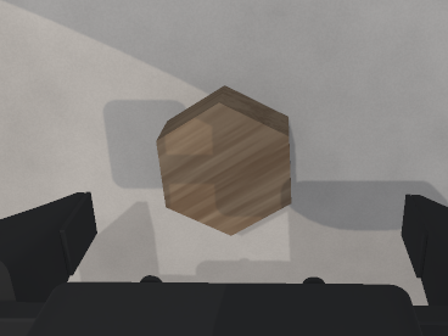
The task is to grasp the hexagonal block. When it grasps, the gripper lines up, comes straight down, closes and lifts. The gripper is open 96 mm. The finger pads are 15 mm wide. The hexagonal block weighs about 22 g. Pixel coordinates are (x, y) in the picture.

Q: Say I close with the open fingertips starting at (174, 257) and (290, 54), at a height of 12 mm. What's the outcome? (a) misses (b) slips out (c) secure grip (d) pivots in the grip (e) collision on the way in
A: c
